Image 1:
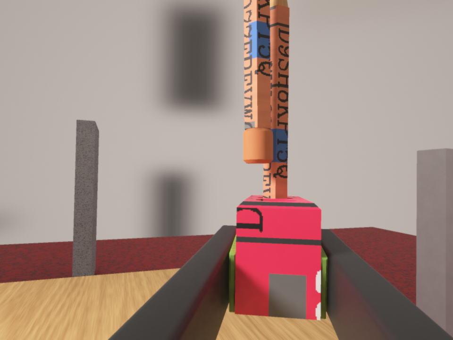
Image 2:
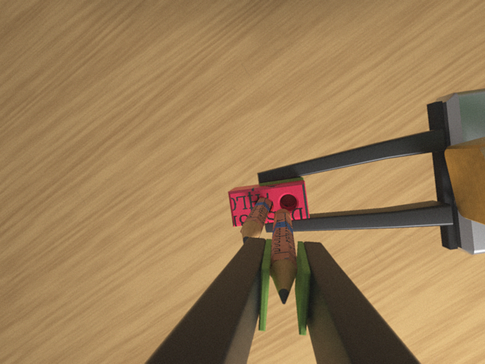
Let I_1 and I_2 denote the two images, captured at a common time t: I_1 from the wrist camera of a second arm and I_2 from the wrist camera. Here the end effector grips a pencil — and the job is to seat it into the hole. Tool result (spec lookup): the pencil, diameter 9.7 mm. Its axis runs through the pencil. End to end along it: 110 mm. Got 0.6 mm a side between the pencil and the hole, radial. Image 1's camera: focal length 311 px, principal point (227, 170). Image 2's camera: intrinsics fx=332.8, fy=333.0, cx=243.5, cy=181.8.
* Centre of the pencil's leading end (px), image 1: (258, 163)
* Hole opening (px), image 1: (276, 200)
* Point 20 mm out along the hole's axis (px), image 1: (276, 135)
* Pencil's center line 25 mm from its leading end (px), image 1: (257, 86)
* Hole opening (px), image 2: (288, 203)
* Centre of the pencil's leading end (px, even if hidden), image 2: (282, 216)
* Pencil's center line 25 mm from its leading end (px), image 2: (282, 226)
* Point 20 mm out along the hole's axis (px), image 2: (288, 208)
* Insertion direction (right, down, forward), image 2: [0.13, -0.08, 0.99]
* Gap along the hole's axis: 11.6 mm
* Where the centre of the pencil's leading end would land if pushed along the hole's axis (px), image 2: (282, 213)
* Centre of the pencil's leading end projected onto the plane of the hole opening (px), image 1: (257, 198)

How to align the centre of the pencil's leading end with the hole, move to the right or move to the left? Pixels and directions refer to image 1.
Right

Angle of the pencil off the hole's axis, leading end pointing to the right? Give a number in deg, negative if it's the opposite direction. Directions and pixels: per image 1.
+1.2

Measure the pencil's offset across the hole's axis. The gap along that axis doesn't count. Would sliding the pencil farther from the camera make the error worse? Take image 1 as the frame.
Yes

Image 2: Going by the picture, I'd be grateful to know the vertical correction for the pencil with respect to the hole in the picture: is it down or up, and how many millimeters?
Up, 6.4 mm
